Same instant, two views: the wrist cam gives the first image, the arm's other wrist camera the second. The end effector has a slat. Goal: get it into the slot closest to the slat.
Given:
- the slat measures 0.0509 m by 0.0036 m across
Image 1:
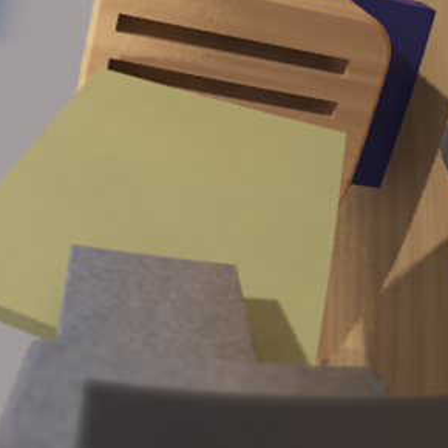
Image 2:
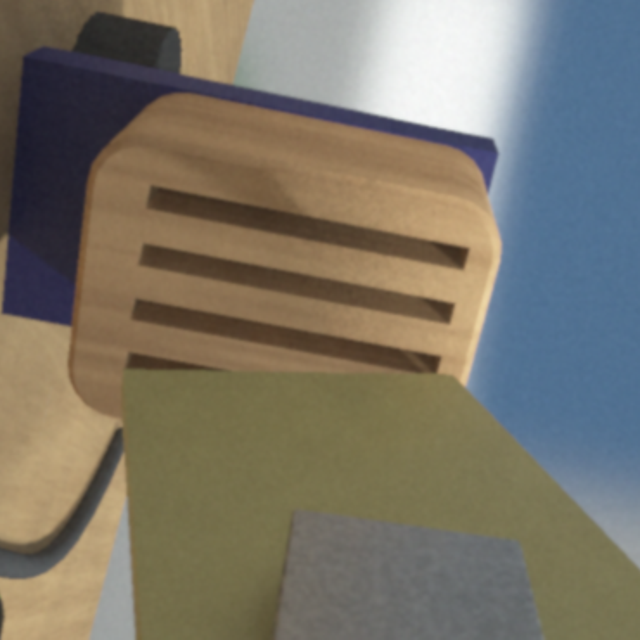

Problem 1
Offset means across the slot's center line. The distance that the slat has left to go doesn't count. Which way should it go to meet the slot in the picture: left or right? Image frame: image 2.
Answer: Left

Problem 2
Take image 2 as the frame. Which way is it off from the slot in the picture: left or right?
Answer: Right

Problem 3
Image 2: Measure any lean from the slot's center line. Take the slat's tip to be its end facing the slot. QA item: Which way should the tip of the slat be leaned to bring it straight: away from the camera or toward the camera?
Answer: The tip should be leaned 11.7° toward the camera.

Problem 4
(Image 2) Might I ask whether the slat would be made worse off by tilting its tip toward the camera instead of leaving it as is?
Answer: No

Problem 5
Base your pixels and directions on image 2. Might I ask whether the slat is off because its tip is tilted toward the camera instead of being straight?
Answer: No

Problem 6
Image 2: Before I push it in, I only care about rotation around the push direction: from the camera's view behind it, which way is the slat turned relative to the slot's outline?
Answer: Counterclockwise

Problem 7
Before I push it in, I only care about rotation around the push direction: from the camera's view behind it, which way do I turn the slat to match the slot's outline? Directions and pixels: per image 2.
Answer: Clockwise

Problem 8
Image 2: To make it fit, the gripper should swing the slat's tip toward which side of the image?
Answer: Right
